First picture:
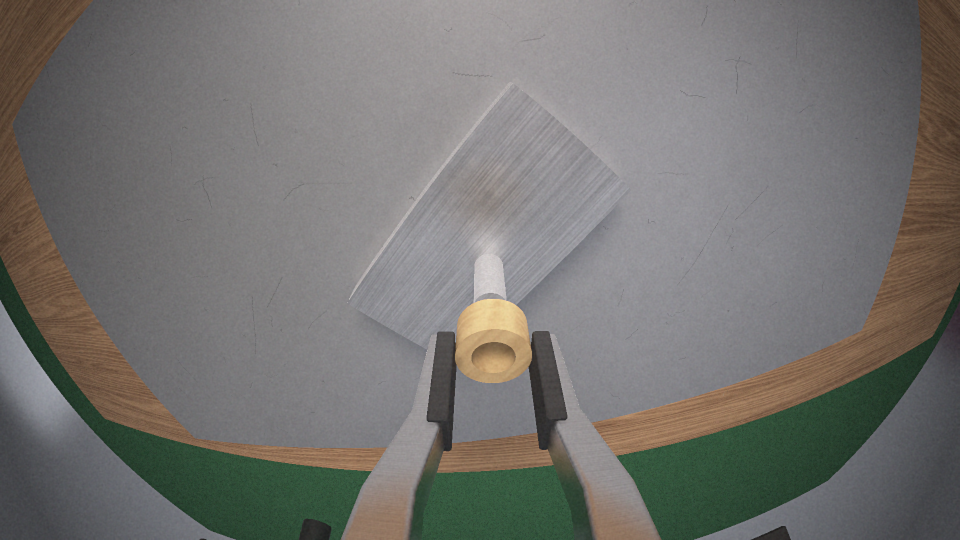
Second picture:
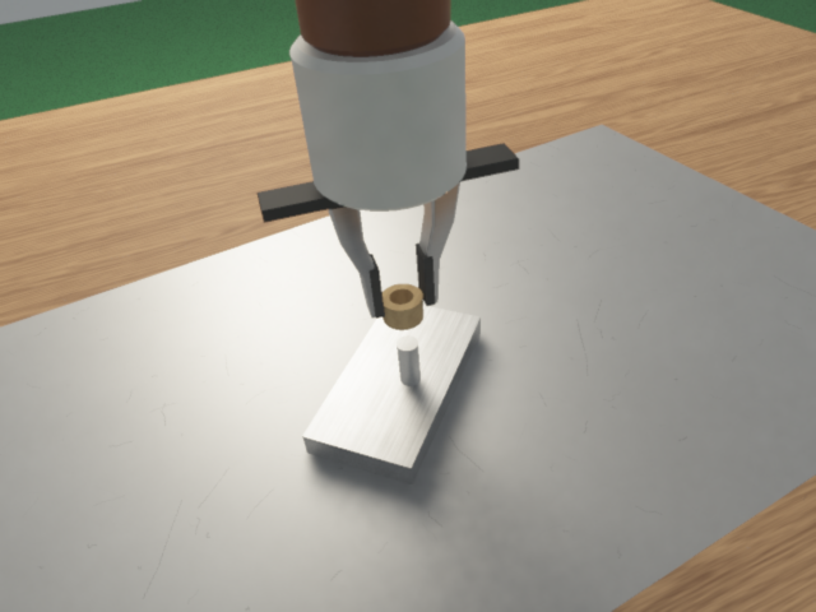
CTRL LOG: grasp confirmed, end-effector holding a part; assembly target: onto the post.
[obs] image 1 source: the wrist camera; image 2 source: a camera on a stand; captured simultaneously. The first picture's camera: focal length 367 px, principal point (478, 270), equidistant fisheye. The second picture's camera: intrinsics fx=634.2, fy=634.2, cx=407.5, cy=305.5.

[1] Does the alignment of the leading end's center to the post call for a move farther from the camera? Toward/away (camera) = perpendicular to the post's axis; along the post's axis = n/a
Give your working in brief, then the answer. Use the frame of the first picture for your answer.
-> The first picture: leading end at (492, 326), post at (490, 306)
The second picture: leading end at (403, 317), post at (407, 343)
Let g be the gap along the axis, d the offset away from the first picture's camera, and s the offset to the right in the first picture
s ≈ 0.3 mm
In the first picture it looks 6.2 mm out along the axis: 0.61 g + 0.8 d = 6.2
In the second picture it looks 13.9 mm out along the axis: 0.73 g - 0.66 d + 0.19 s = 13.9
Solving: g = 15.4 mm, d = -4.0 mm
Final answer: yes
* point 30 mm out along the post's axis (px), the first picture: (493, 369)
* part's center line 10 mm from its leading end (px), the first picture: (493, 348)
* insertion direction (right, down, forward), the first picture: [0.00, -0.52, 0.85]
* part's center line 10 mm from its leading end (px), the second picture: (401, 302)
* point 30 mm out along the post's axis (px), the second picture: (403, 300)
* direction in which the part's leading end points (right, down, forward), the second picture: [0.07, 0.76, 0.64]
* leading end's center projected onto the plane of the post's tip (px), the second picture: (405, 338)
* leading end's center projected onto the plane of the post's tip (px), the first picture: (490, 297)
